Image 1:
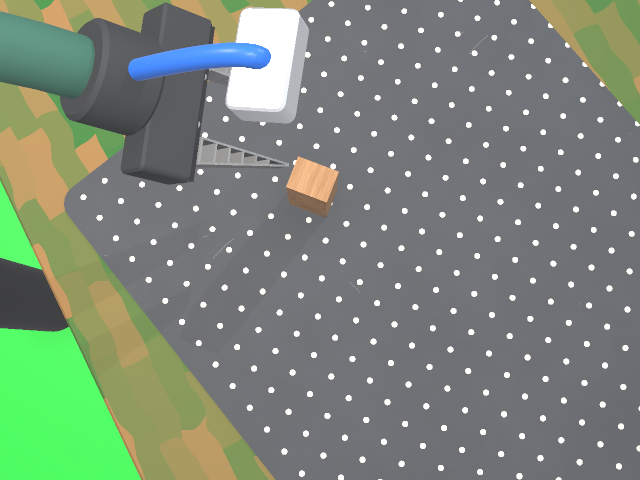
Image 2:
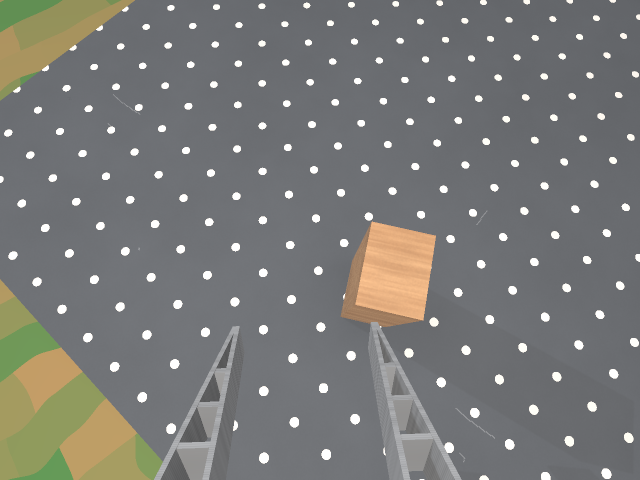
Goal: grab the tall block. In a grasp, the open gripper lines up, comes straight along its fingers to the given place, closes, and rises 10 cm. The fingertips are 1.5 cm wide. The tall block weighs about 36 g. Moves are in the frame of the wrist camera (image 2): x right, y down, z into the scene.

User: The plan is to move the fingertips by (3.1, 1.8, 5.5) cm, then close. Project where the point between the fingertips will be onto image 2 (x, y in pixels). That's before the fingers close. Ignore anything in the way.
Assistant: (369, 344)

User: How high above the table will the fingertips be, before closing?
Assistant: 0.8 cm

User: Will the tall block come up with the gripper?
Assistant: No.
